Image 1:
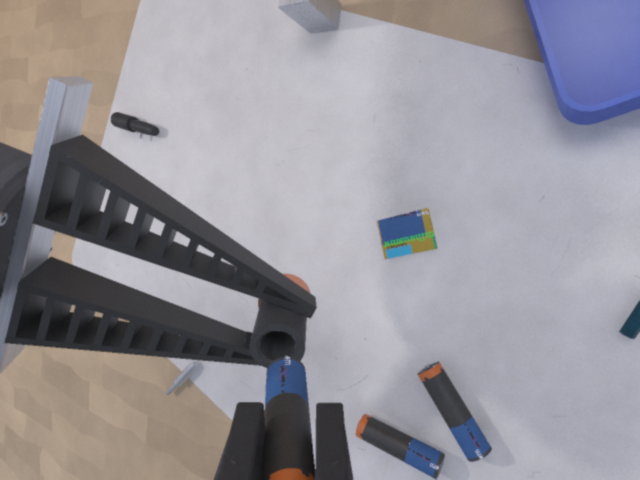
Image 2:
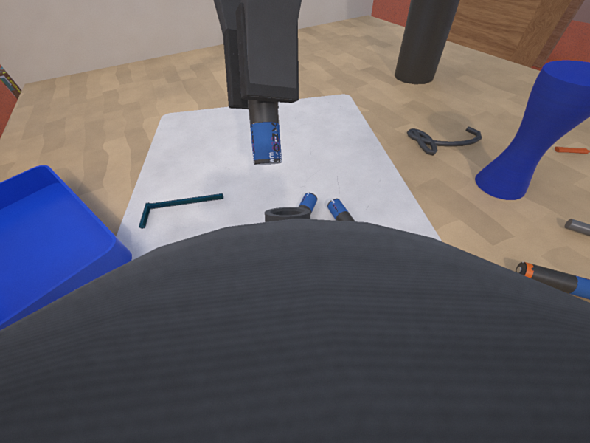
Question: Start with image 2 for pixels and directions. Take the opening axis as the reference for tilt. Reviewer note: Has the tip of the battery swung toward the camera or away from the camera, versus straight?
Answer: The tip has swung 4.9° toward the camera.
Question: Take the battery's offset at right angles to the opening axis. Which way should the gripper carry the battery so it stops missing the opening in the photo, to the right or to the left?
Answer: It should carry it to the right.
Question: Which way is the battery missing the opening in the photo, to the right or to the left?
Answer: It's missing it to the left.
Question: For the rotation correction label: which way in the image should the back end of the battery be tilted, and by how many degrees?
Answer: Right, 2.4°
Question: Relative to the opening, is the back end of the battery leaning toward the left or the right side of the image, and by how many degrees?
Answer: Toward the left side, 2.4 degrees
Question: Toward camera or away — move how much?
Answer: 2.2 mm toward the camera.
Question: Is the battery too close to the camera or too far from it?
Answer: Too far
